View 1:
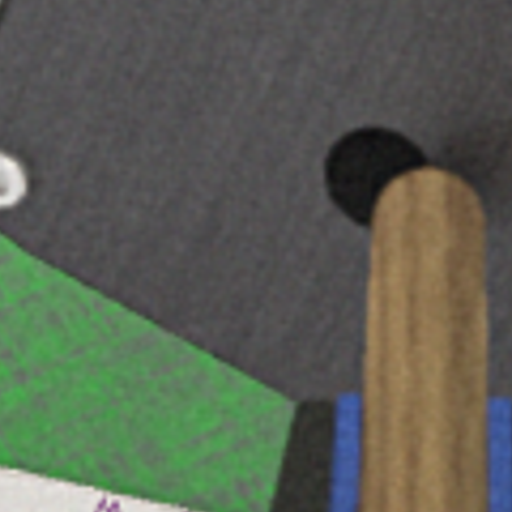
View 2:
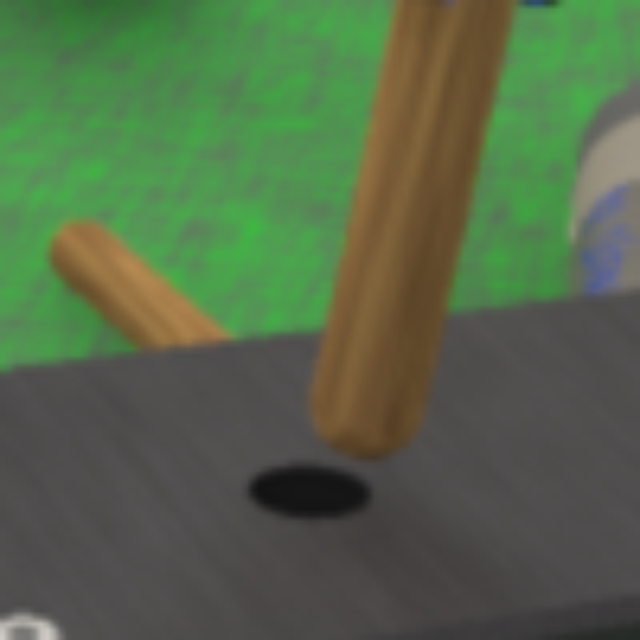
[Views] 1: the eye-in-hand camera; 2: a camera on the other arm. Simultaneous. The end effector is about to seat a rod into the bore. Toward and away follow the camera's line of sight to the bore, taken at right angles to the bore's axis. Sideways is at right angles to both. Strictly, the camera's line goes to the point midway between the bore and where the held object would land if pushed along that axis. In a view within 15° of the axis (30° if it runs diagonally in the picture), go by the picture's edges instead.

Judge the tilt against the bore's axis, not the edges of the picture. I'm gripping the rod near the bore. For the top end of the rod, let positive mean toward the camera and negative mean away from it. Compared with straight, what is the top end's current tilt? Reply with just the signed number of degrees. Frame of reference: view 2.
-11

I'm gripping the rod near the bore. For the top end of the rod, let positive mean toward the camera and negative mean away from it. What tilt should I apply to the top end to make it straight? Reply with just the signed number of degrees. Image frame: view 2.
11

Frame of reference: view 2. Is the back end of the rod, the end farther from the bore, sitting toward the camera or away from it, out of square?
Away from it

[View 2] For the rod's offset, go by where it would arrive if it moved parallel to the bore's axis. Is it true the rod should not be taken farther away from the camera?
Yes

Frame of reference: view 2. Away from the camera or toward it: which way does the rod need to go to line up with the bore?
toward

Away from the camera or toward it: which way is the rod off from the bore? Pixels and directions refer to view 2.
away

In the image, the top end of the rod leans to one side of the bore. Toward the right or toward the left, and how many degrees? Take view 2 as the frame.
Toward the right, 9°

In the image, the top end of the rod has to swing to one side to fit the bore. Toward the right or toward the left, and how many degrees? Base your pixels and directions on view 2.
Toward the left, 9°

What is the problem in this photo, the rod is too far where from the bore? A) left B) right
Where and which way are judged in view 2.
B

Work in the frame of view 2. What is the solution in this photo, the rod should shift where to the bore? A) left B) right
A

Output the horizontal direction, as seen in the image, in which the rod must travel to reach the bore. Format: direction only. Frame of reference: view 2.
left
